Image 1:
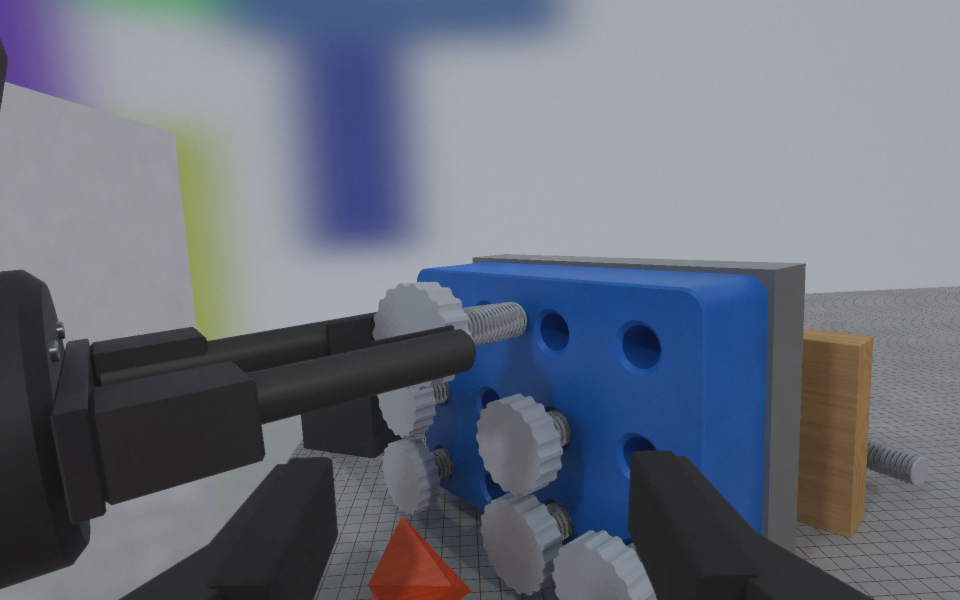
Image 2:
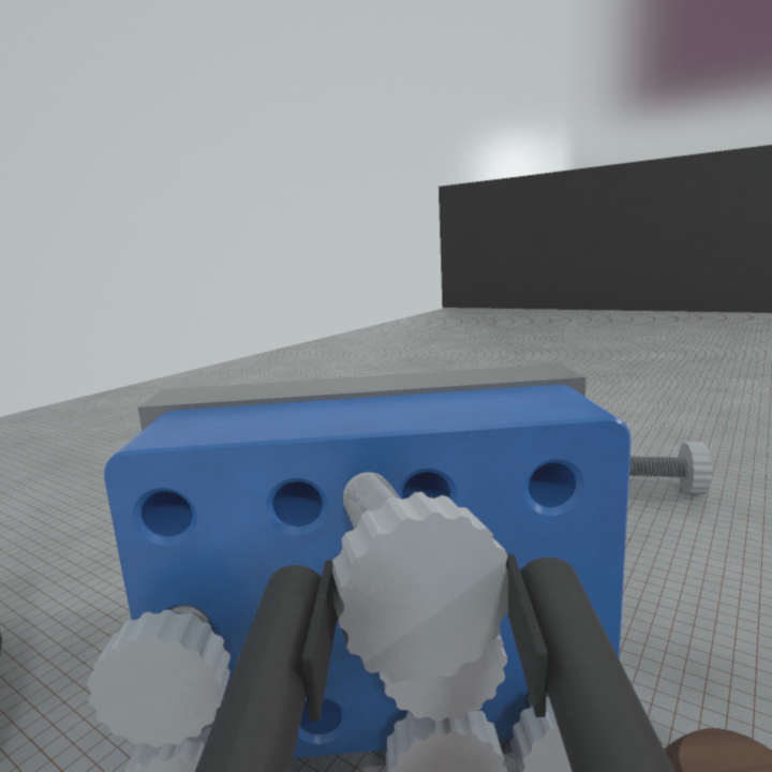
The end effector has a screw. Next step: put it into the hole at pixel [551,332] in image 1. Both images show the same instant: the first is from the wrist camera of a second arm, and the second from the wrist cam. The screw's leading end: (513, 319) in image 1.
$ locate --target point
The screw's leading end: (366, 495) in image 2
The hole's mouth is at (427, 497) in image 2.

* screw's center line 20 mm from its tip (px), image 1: (484, 324)
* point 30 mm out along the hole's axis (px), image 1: (497, 345)
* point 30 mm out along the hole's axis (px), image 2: (440, 544)
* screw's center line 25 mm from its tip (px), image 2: (385, 526)
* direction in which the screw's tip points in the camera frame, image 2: [-0.25, -0.15, 0.96]
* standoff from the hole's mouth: 3.4 mm
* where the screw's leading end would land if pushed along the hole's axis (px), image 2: (366, 490)
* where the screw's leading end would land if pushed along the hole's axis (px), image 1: (518, 318)

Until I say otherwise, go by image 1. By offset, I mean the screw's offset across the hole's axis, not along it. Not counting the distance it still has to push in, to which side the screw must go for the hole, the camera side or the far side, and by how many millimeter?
To the camera side, 17.9 mm.

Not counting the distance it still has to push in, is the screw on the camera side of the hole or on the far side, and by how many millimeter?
On the far side, 17.9 mm.

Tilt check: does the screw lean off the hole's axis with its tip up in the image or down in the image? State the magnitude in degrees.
1 degree down

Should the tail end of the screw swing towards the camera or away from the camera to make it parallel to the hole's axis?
away

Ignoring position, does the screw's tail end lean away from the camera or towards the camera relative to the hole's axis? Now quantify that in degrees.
12 degrees towards

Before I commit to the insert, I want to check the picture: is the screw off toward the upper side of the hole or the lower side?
It's off toward the upper side in the picture.

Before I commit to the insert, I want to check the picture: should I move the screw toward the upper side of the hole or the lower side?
Move it toward the lower side in the picture.

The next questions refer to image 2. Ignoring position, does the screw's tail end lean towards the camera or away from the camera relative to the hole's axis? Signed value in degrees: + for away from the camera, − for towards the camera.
-3

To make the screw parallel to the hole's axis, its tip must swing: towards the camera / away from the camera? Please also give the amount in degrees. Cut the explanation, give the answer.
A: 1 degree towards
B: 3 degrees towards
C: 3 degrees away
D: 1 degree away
B
